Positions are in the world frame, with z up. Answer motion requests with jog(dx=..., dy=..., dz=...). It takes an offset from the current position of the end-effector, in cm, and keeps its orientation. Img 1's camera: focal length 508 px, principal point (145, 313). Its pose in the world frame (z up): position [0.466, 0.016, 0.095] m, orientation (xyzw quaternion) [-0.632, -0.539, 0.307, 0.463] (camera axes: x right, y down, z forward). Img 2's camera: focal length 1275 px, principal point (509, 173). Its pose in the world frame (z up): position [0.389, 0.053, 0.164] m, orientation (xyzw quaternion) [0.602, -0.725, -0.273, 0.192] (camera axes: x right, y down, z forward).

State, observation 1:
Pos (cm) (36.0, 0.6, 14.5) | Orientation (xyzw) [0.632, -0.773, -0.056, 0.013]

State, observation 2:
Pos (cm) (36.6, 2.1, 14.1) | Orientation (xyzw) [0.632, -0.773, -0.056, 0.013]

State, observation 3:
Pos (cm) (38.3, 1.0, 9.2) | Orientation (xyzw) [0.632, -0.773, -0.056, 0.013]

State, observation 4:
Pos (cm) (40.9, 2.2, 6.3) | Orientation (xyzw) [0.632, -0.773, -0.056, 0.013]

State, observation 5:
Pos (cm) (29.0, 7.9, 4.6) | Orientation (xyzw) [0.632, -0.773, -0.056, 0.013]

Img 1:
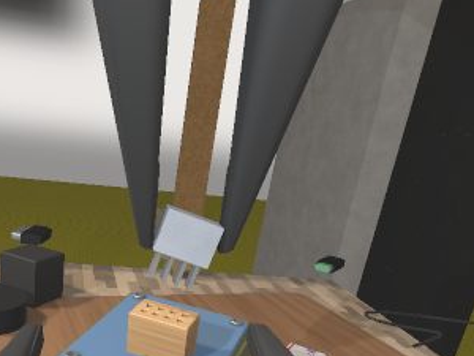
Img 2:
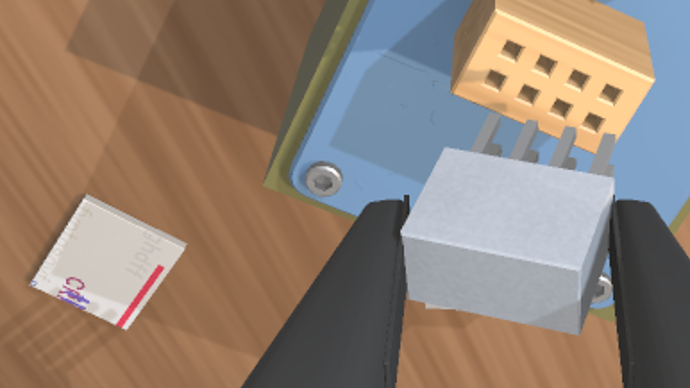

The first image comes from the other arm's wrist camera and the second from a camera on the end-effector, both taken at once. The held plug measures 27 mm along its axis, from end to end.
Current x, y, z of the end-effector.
(29.0, 7.9, 4.6)

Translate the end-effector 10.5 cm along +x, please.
jog(dx=10.5, dy=0.0, dz=0.0)

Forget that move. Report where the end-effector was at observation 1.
(36.0, 0.6, 14.5)
